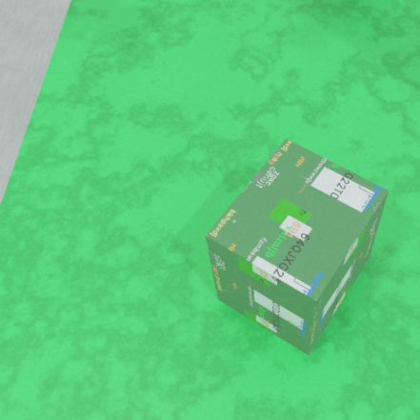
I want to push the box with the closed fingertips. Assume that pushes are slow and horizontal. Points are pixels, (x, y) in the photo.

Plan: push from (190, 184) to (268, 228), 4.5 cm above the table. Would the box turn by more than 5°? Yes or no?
No
